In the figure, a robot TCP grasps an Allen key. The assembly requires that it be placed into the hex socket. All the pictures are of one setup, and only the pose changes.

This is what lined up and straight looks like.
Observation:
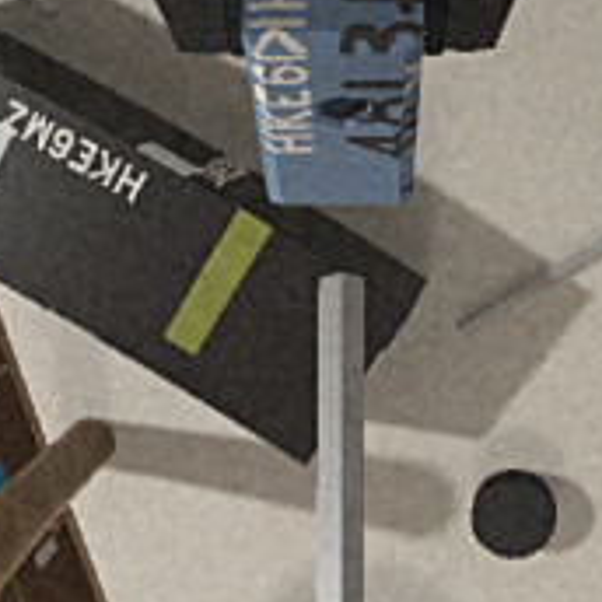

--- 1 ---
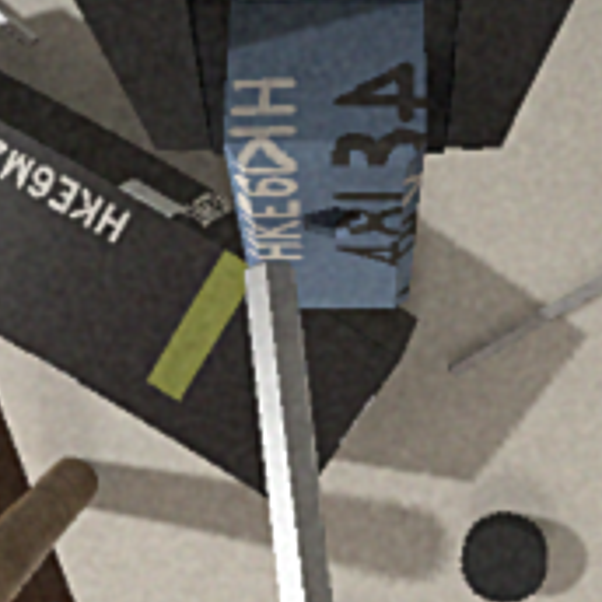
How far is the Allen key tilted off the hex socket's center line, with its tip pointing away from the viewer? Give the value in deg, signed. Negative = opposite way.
-6

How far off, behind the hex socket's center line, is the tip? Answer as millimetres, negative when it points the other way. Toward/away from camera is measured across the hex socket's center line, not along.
0.4

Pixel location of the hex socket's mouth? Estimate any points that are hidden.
(335, 222)

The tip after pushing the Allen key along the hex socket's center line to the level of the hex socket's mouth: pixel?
(270, 224)

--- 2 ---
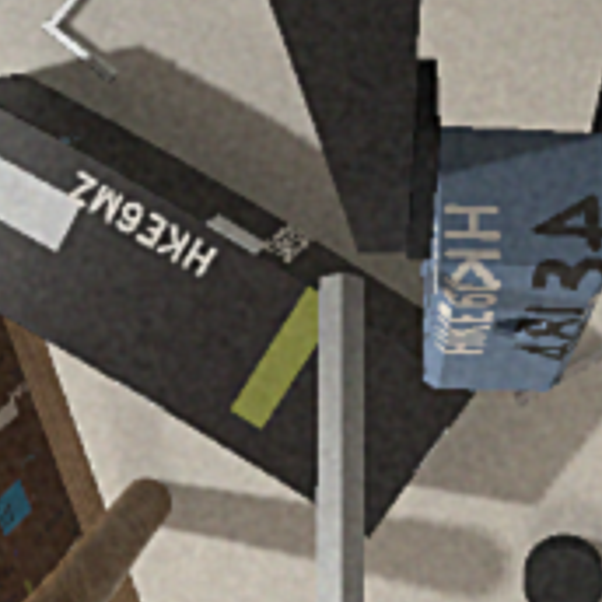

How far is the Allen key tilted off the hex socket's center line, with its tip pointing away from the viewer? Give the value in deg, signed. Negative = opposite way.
0

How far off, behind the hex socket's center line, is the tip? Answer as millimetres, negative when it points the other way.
-12.2

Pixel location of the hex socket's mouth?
(519, 328)

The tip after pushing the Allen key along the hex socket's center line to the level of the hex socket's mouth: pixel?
(342, 279)

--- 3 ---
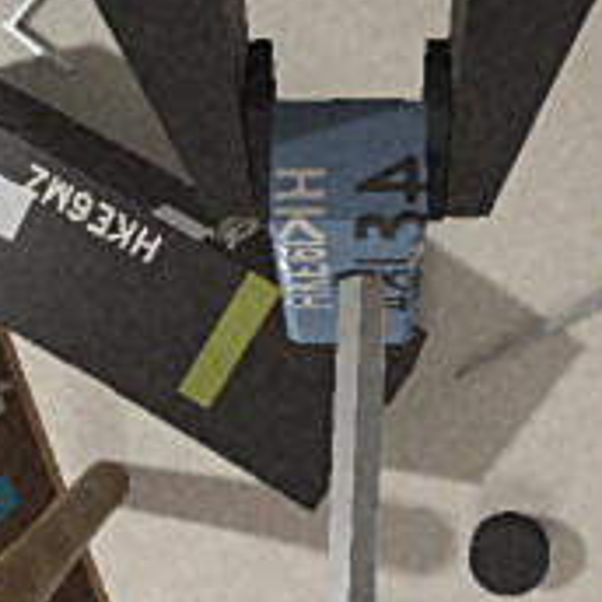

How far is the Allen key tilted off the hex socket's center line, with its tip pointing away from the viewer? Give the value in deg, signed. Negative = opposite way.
0

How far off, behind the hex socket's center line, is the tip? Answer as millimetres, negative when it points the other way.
-20.7

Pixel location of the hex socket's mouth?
(356, 280)

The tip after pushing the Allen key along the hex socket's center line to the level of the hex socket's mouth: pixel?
(363, 190)

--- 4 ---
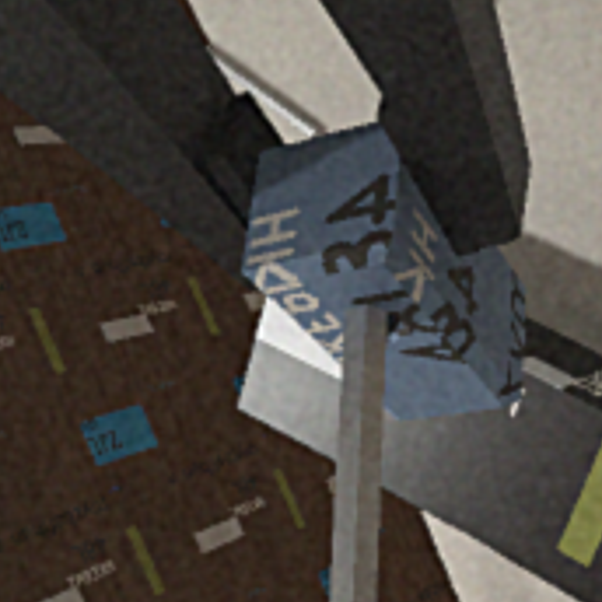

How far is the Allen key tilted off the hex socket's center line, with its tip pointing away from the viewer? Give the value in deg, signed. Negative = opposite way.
0

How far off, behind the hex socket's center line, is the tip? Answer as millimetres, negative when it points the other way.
-2.8

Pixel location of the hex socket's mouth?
(377, 328)

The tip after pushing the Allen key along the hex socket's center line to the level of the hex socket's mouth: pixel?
(366, 311)

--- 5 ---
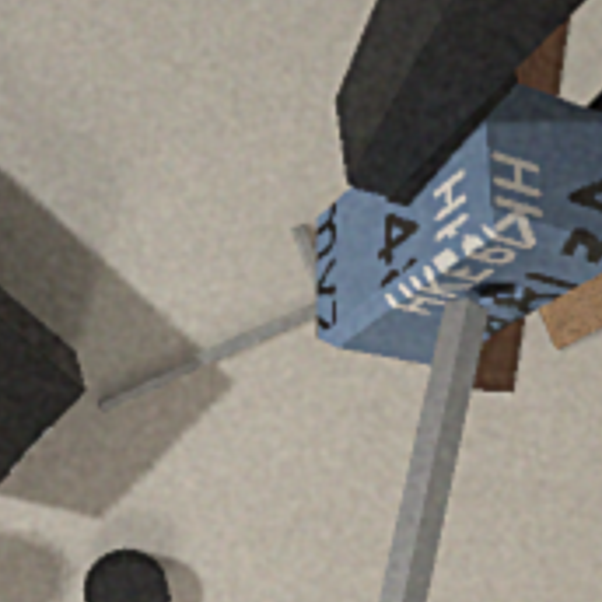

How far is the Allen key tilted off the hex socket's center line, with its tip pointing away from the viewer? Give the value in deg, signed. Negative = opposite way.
4

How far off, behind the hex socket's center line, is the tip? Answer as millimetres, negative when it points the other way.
-3.3

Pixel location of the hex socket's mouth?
(497, 293)

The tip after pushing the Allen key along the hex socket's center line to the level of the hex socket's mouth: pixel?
(465, 279)

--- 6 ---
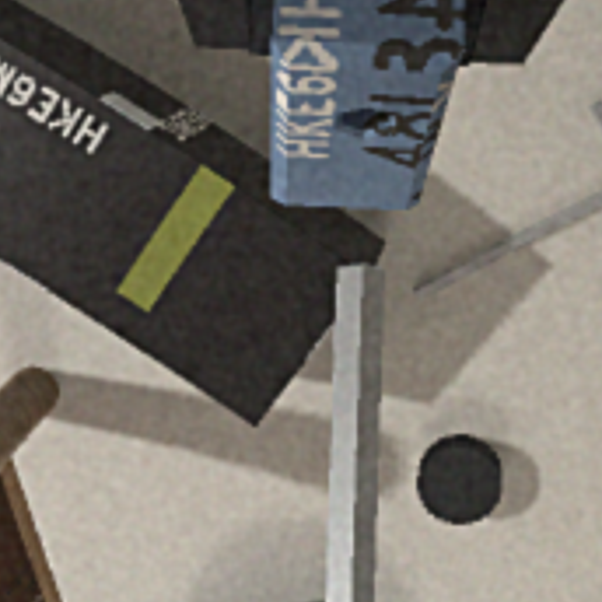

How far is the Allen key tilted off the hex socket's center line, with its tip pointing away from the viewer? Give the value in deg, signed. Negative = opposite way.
0

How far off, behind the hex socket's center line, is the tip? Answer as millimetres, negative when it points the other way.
0.0

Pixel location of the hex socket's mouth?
(365, 123)

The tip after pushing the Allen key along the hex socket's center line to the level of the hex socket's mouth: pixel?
(365, 123)

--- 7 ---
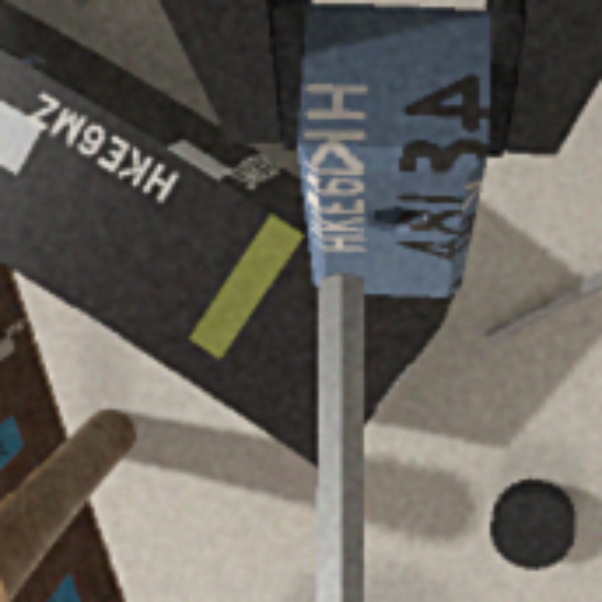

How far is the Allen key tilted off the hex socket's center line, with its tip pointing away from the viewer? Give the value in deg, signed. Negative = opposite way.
2

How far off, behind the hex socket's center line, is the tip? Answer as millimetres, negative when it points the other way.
0.0

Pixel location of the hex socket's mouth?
(398, 220)

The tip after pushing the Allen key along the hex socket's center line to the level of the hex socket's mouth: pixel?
(345, 218)
